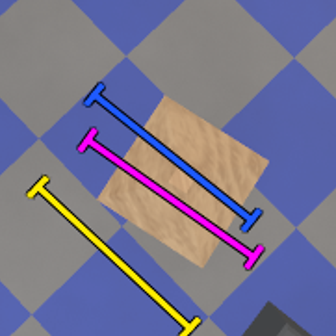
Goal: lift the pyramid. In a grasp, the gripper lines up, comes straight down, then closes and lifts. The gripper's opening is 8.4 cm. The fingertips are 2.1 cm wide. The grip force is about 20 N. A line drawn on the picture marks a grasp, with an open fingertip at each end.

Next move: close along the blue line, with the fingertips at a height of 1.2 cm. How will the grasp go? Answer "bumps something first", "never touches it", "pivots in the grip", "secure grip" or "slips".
slips
